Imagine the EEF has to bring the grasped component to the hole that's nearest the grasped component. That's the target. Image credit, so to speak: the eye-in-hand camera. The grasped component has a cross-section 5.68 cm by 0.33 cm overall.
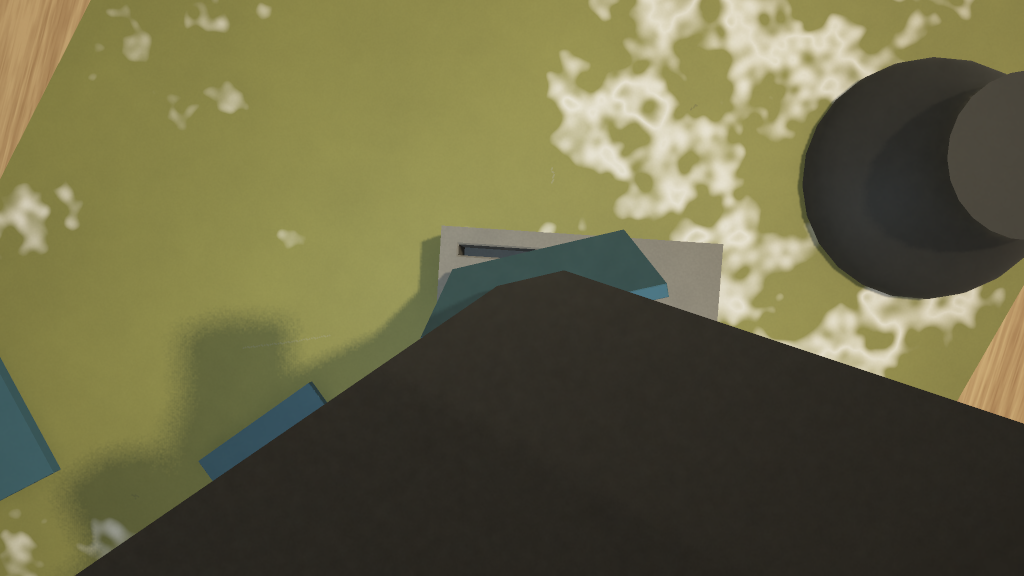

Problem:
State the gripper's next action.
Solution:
Tilt the grasped component's back end 18 degrees up in the image, pivoting on its leading end. Roll it 17 degrees clockwise, as seen from its back end. Move the grasped component 1.8 mm right. Then push it straight in.
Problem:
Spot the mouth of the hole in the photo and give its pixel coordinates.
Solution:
(541, 255)
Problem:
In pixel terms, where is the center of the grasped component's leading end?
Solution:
(537, 254)
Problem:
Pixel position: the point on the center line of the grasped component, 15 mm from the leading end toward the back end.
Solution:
(538, 267)
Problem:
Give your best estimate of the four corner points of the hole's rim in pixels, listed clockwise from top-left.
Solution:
(458, 244), (625, 255), (624, 266), (457, 255)
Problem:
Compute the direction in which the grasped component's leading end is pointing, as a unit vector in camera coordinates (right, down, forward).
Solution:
[0.03, -0.33, 0.94]
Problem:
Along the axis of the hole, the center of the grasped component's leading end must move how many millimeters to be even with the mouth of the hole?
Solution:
Hard to tell when looking along the axis: roughly 0 to 16 mm. A look from the side would settle it.
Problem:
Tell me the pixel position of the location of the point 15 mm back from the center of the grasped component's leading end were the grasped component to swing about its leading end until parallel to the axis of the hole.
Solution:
(539, 252)
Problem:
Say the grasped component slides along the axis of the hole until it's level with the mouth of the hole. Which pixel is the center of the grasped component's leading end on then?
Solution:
(536, 255)
